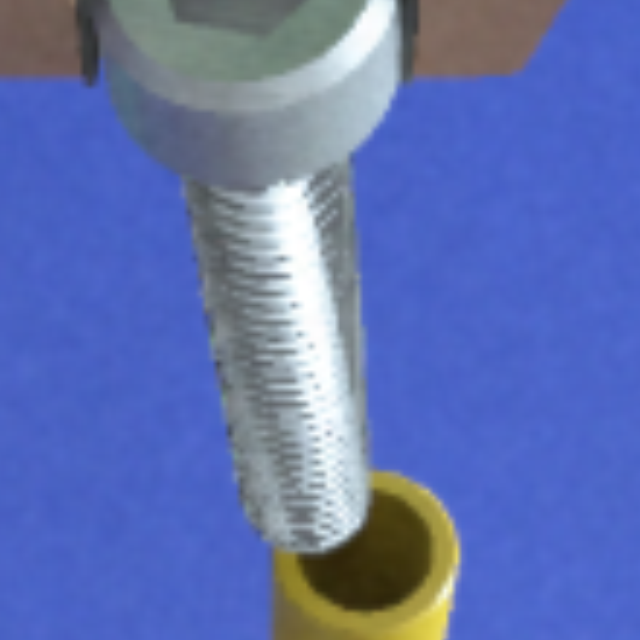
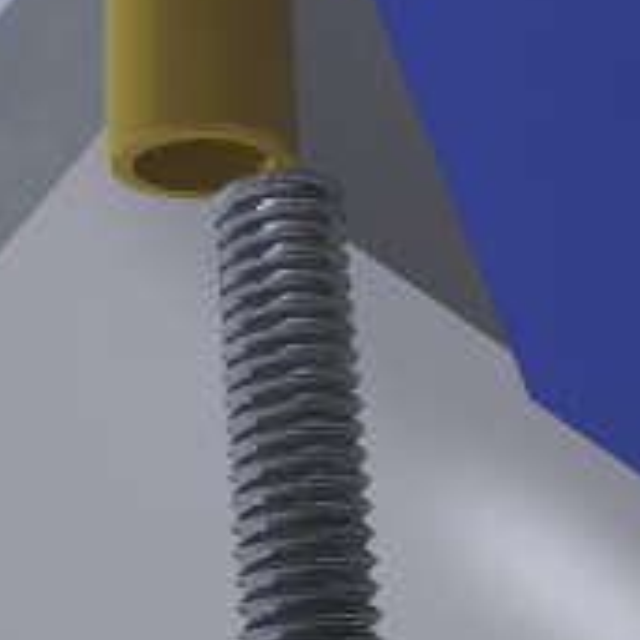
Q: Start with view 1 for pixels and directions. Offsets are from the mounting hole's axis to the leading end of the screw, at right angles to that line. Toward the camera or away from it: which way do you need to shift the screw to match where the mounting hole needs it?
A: Toward
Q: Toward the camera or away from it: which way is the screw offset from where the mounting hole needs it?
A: Away
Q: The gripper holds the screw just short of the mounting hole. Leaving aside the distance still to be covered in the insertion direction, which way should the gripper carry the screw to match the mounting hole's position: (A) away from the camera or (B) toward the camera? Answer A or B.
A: B
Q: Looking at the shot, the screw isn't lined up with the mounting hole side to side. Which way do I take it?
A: Right
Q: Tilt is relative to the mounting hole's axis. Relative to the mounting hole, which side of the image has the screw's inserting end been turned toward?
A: Right
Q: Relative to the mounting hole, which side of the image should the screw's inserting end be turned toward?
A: Left
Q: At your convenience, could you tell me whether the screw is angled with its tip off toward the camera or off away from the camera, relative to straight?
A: Away
